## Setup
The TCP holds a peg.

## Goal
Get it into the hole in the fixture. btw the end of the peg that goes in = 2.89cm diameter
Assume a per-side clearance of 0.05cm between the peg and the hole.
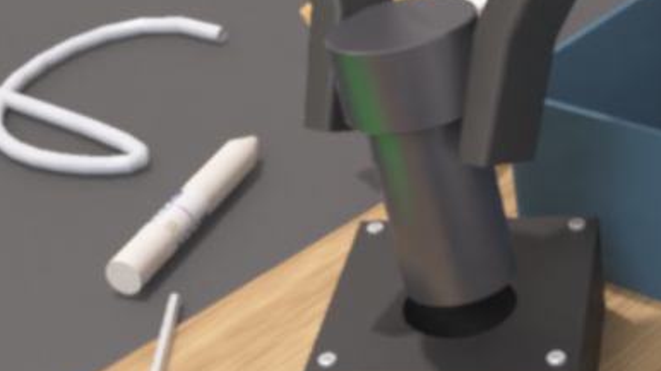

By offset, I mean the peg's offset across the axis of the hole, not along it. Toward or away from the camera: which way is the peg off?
Toward the camera
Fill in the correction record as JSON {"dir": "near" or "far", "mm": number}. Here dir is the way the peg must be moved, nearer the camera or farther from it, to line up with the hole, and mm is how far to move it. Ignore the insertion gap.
{"dir": "far", "mm": 1.2}
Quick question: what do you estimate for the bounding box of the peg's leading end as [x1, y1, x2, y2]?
[405, 247, 517, 306]
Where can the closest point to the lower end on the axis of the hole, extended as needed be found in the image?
(455, 274)
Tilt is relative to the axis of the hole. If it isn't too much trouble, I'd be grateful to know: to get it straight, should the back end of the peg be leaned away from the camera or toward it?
Toward
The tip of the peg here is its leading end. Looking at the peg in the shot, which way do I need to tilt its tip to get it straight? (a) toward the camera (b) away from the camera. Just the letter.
b
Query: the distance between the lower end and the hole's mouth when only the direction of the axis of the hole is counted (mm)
9.2 mm
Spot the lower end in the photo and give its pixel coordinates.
(461, 276)
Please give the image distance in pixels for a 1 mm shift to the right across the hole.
3.9
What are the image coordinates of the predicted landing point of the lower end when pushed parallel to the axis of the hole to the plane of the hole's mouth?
(465, 306)
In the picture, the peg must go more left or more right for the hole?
More left
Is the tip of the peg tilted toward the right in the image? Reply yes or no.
yes
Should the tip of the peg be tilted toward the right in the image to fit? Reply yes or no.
no
